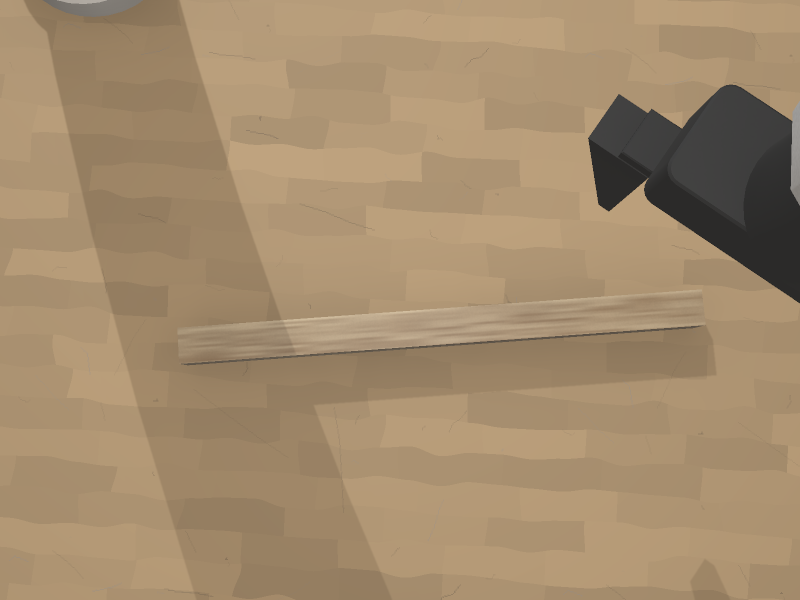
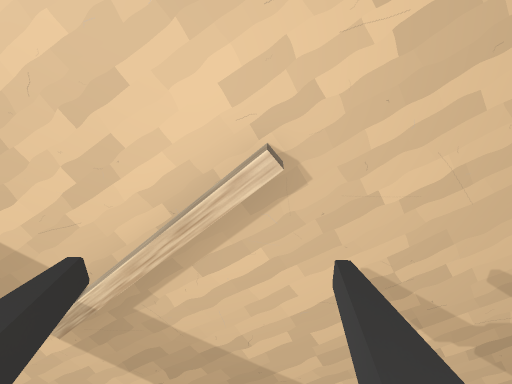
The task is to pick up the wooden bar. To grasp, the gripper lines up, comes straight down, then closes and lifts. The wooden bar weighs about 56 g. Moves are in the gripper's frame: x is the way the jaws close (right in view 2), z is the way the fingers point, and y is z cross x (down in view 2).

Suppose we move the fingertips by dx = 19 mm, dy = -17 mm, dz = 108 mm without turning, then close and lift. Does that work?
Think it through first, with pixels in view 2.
Open fingertips: (196, 148) and (331, 147)
Their height above the table: 14 mm
Way in: clear.
The fingers overlap it by 5 mm from their tips.
They only catch its edge, so the first finger pushes it aside.
Answer: No.

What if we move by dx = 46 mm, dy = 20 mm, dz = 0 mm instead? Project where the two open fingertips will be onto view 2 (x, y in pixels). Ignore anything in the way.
(211, 311) and (449, 315)

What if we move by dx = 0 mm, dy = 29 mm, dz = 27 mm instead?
(131, 282) and (316, 284)

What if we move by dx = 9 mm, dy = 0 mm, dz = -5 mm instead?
(102, 277) and (361, 281)

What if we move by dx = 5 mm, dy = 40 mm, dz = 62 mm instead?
(167, 257) and (315, 259)

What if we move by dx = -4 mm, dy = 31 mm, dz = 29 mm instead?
(126, 281) and (308, 284)

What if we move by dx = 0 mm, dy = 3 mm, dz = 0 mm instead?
(88, 275) and (332, 278)

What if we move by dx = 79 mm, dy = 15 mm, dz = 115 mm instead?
(283, 188) and (409, 188)

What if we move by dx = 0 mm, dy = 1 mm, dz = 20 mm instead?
(112, 242) and (323, 244)
